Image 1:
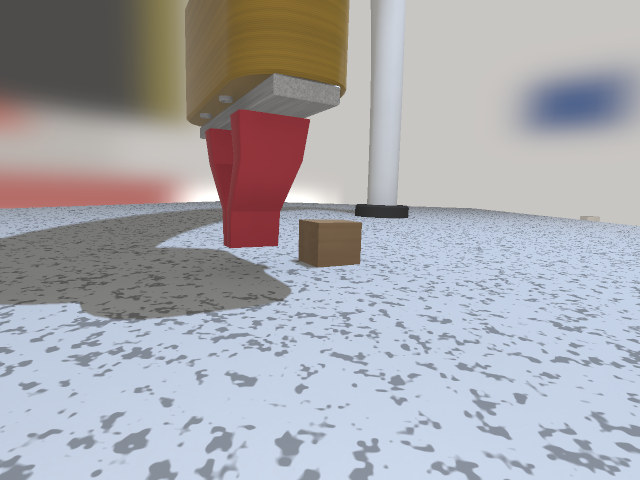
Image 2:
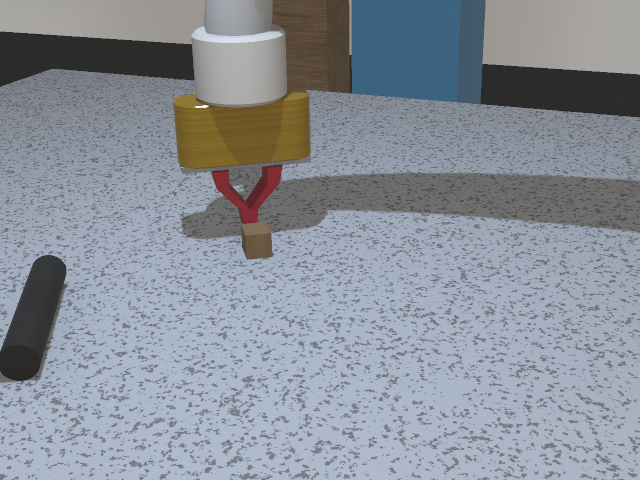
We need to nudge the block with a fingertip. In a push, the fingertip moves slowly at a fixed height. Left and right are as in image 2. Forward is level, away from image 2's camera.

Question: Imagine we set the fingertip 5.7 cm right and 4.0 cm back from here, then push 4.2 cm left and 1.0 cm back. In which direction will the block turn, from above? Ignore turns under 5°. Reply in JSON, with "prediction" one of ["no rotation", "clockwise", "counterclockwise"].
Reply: {"prediction": "clockwise"}
